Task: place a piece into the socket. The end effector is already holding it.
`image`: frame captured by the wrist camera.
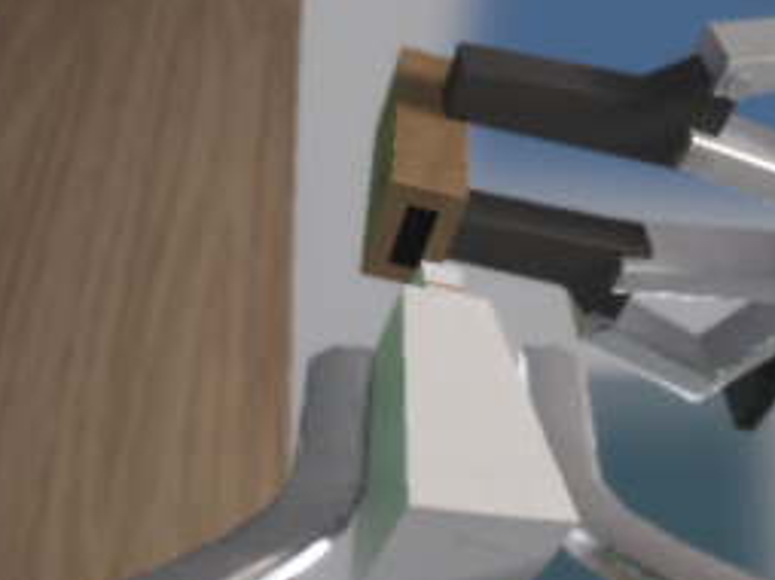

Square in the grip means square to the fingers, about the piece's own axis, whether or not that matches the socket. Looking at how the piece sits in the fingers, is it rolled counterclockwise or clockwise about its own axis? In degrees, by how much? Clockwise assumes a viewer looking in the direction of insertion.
19.6° clockwise
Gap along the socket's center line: 26.3 mm
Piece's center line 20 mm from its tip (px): (439, 429)
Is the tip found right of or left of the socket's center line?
Right
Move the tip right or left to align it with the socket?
Left
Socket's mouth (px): (412, 238)
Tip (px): (424, 297)
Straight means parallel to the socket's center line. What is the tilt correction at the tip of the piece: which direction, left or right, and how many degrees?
Right, 5.5°
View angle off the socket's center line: 40.2°
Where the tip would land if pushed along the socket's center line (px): (427, 168)
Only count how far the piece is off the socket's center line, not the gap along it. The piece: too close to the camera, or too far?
Too close
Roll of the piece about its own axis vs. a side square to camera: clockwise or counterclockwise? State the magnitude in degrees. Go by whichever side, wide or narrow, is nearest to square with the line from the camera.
23.5° clockwise
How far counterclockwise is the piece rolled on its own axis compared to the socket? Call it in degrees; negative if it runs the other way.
-2.7
